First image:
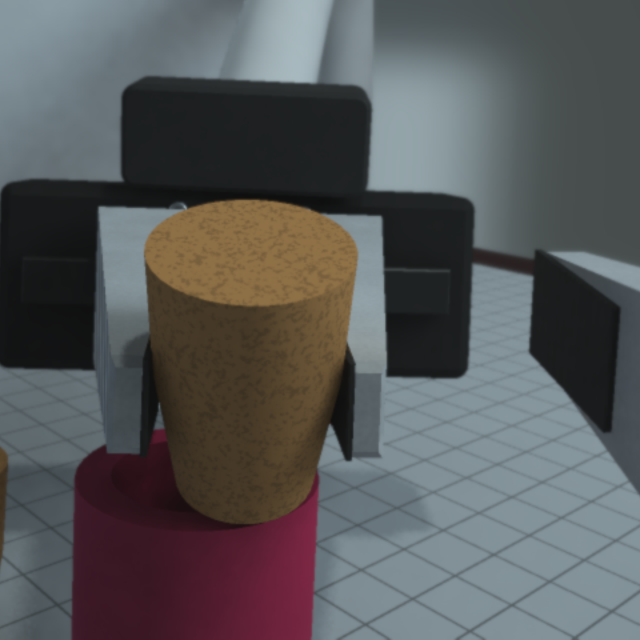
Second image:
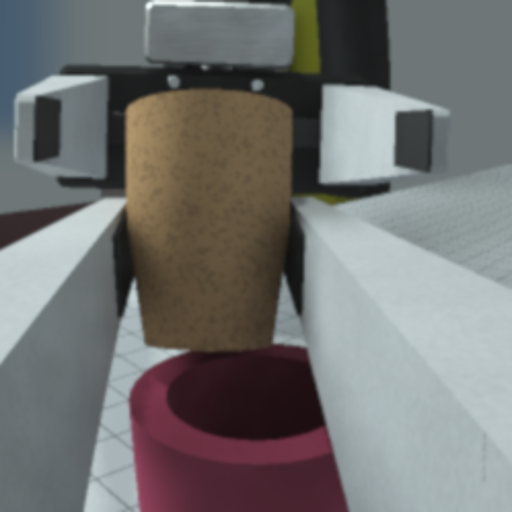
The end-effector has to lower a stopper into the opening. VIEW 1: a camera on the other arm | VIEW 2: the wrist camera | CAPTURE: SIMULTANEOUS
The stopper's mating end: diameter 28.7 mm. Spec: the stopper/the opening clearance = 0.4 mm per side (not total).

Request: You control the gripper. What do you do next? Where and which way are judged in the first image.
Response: Tilt the stopper's top 19° further from the camera, pivoting on its bottom. Shift the stopper 8 mm to the left and 10 mm further from the camera. Then push it straight in.
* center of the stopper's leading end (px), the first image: [244, 471]
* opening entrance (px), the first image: [198, 472]
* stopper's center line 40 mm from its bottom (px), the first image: [251, 255]
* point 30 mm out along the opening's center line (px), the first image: [204, 301]
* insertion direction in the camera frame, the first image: [-0.04, 0.99, 0.11]
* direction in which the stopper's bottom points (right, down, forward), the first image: [-0.04, 0.91, 0.42]
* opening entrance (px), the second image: [256, 392]
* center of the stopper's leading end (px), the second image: [208, 344]
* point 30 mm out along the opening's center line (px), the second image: [257, 214]
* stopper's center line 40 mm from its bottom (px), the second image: [209, 122]
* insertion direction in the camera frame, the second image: [0.00, 1.00, 0.09]
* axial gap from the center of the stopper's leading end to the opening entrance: 5 mm
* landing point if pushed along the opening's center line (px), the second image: [209, 367]
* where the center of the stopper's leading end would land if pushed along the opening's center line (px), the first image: [243, 499]

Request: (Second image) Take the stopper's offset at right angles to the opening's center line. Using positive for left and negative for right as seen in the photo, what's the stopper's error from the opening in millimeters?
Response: +8 mm

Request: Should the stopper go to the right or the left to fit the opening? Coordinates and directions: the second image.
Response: It should go to the right.
